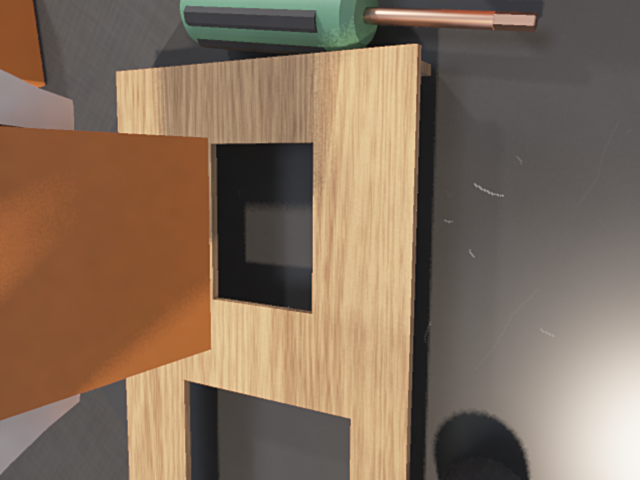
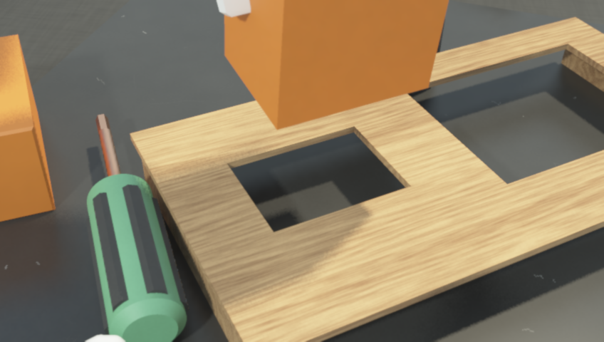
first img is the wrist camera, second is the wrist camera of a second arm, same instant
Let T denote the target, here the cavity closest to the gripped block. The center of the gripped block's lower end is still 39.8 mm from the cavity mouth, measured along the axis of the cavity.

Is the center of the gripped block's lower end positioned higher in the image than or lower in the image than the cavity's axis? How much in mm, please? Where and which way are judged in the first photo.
0 mm

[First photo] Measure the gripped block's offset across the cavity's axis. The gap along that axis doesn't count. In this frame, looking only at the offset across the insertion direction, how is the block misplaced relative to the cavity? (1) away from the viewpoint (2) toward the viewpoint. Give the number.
1

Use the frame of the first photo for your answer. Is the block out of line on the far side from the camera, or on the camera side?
On the far side from the camera, 2 mm.

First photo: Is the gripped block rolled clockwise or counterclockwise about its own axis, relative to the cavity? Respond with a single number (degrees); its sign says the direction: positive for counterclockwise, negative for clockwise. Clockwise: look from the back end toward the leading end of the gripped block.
0.0

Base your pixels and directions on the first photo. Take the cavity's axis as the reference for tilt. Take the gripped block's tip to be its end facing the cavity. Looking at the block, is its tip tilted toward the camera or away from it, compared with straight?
toward

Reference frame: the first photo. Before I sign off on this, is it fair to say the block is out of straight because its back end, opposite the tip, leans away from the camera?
Yes
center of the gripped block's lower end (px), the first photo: (159, 239)
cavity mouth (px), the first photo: (259, 226)
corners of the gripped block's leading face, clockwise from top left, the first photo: (112, 143), (208, 141), (211, 344), (118, 321)
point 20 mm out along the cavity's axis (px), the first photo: (217, 232)
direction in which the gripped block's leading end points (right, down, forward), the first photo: [0.57, -0.10, 0.81]
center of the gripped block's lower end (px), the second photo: (325, 73)
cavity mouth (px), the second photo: (317, 174)
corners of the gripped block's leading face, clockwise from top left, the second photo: (228, 58), (364, 26), (423, 88), (278, 129)
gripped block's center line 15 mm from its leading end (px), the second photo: (329, 30)
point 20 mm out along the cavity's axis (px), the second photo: (319, 125)
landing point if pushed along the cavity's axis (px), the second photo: (320, 178)
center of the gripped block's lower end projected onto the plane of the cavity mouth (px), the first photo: (254, 225)

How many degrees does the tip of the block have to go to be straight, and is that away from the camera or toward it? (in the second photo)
5.1°, toward the camera

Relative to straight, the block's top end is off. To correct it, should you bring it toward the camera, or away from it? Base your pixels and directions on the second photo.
away
